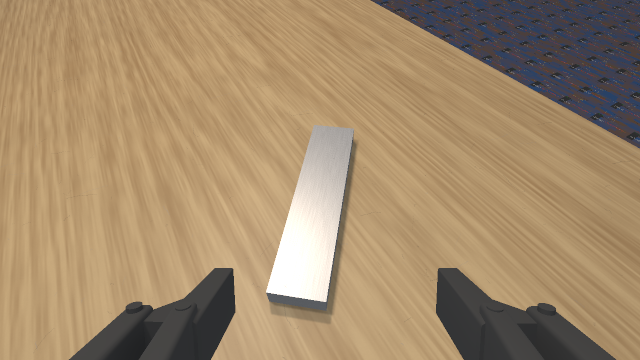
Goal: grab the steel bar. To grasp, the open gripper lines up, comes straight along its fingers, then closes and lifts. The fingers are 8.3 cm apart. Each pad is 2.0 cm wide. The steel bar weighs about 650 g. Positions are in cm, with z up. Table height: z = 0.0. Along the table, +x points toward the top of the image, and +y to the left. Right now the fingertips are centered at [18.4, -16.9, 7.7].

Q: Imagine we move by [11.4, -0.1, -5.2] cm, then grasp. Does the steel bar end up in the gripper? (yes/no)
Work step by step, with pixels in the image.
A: Open fingertips: [276, 172] and [386, 171]
Their height above the table: 2.5 cm
Way in: clear.
Between the pads: nothing. They close 0.4 cm to the side of it.
Answer: no

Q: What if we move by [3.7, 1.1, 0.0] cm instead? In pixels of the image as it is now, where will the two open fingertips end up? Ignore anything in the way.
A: [225, 217] and [396, 217]

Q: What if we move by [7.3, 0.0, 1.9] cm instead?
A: [250, 138] and [412, 137]

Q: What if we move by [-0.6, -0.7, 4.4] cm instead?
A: [222, 248] and [501, 248]
